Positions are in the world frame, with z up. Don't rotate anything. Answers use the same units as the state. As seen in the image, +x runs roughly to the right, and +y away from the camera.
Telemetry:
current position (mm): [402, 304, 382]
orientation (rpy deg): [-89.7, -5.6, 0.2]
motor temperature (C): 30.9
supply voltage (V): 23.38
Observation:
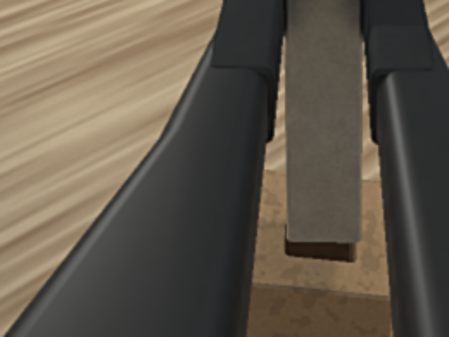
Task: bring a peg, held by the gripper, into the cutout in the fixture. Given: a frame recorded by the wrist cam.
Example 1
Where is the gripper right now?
[402, 304, 382]
